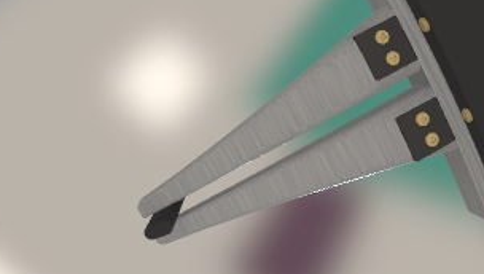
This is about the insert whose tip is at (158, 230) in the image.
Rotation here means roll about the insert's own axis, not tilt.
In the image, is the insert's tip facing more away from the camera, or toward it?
toward
